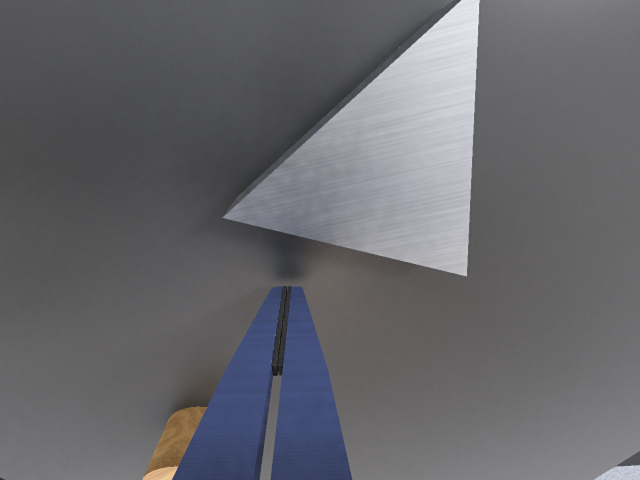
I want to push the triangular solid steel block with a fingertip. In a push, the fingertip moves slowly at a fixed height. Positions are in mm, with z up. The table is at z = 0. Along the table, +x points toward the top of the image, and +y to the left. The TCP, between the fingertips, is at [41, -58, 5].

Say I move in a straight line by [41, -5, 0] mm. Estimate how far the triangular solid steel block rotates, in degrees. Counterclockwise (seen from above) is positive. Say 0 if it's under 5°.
-19
